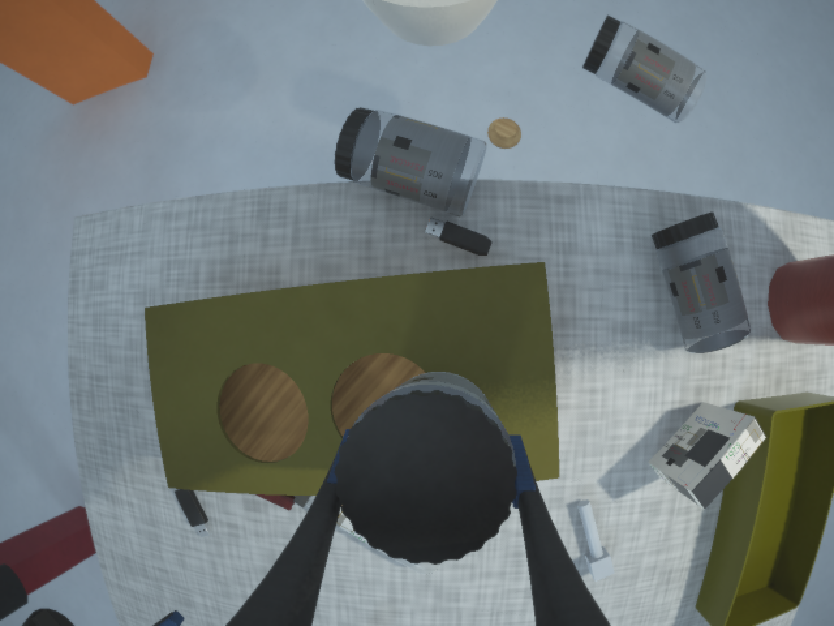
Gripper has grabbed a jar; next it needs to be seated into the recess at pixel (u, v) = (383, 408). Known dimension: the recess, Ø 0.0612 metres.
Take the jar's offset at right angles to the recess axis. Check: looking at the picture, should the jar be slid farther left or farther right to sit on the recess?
Farther left

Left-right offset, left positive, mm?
-31 mm

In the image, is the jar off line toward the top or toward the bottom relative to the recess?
Toward the bottom

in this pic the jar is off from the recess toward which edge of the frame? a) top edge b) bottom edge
b

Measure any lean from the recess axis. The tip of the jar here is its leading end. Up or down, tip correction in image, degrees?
Up 3°

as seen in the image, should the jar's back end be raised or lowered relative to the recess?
it should be lowered.
